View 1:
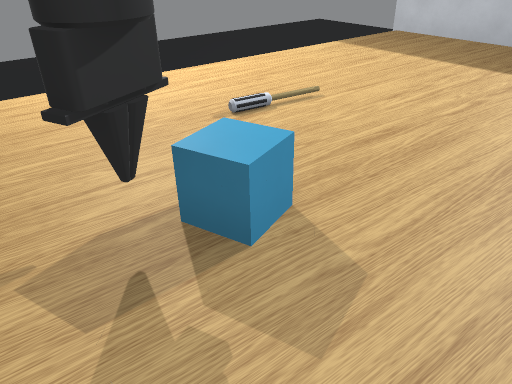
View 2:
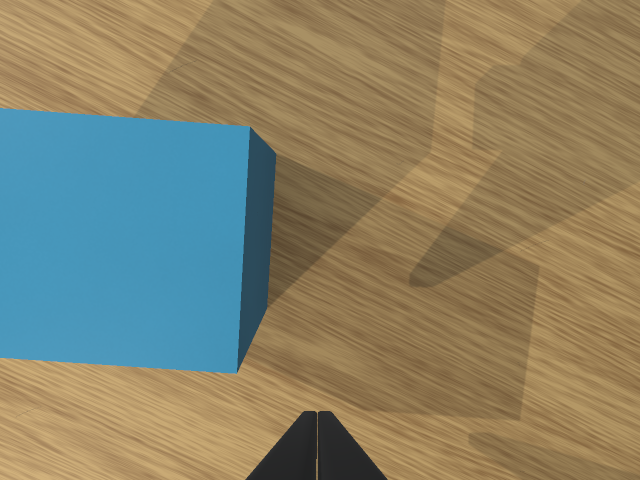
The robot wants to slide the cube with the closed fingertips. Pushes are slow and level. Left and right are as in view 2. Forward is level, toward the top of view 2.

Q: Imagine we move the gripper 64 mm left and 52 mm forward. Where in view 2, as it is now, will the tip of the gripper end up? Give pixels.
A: (114, 260)

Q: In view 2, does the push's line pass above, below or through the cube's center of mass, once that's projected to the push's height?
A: Below it

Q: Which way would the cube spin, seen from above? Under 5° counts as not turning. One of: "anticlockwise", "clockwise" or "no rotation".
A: clockwise
